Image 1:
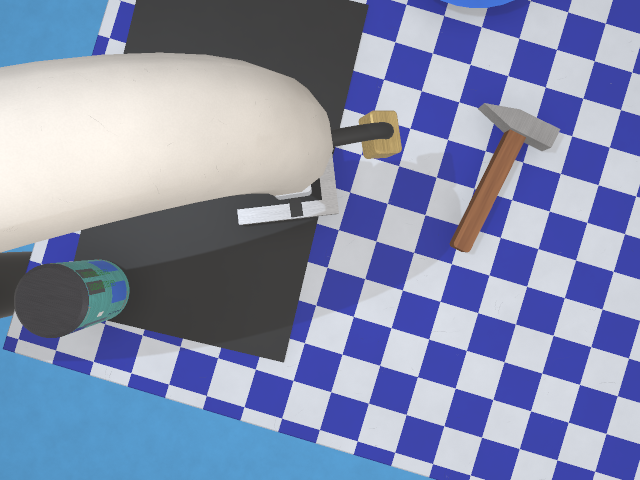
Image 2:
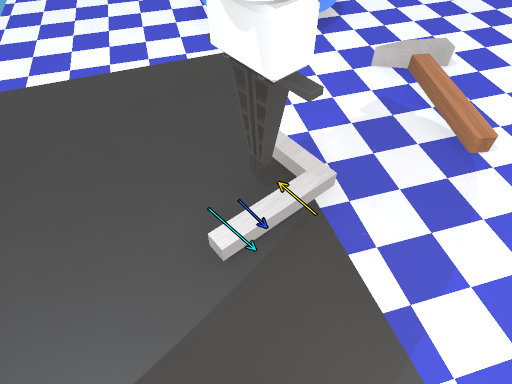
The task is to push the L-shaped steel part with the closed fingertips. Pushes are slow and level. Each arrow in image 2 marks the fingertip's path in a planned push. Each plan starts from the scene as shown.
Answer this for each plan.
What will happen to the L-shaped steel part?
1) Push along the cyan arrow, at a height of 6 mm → It slides, and turns counterclockwise by about 25° (seen from above).
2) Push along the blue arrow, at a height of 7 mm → It slides, and turns counterclockwise by about 20° (seen from above).
